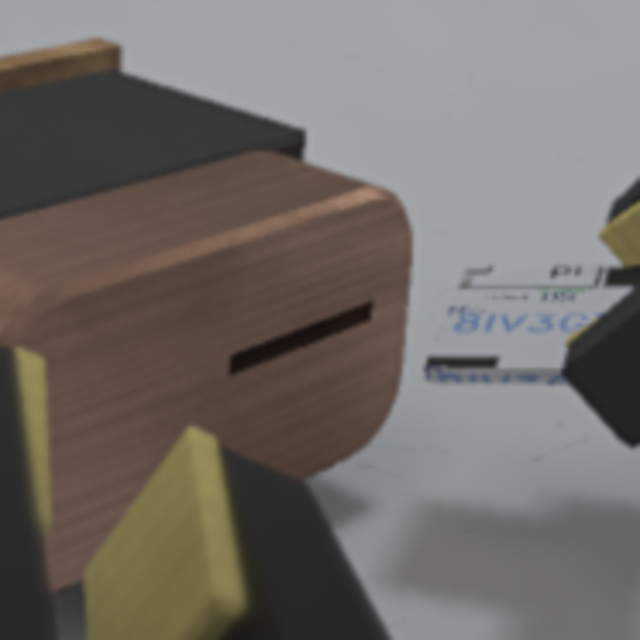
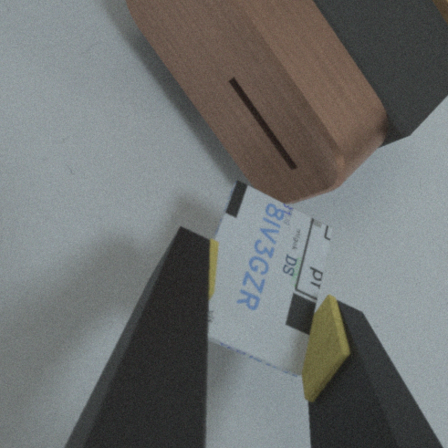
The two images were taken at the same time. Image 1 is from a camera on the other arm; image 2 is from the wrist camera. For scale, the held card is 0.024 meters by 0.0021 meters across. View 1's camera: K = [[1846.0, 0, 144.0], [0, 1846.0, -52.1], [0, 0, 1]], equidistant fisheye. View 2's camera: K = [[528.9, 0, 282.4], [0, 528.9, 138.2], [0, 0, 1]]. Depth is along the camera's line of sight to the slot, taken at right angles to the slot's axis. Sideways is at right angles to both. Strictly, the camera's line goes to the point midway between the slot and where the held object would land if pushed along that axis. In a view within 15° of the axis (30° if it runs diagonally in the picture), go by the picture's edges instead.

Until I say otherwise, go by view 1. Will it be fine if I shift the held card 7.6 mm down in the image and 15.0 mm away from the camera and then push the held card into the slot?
Not yet. That move goes the wrong way. Swing the held card's back end 19° down in the image and 17° towards the camera, pivoting on its leading end. Roll it 11° clockwise, as seen from its back end. Shift the held card 7.6 mm down in the image and 15.0 mm towards the camera. Then slide it straight in.
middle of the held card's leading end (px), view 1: x=446, y=322
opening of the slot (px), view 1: x=303, y=337
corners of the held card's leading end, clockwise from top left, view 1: x=466, y=266, x=468, y=281, x=424, y=382, x=422, y=366
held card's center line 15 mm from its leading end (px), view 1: x=571, y=322
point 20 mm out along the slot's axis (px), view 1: x=441, y=392
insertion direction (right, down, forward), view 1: [-0.69, -0.17, 0.71]
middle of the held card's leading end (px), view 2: x=283, y=205
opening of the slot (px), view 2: x=263, y=124
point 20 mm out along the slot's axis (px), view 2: x=198, y=173
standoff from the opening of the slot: 7.8 mm
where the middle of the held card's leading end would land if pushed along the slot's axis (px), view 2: x=305, y=185
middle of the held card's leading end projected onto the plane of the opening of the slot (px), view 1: x=396, y=303
